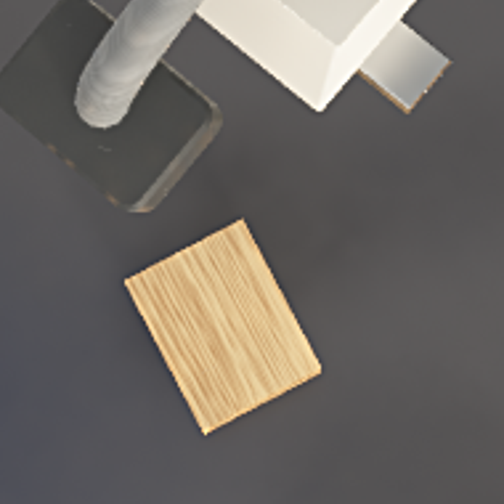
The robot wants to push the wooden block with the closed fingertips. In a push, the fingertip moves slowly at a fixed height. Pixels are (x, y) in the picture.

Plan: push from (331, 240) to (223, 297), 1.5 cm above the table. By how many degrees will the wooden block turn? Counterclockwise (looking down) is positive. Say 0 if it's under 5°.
27
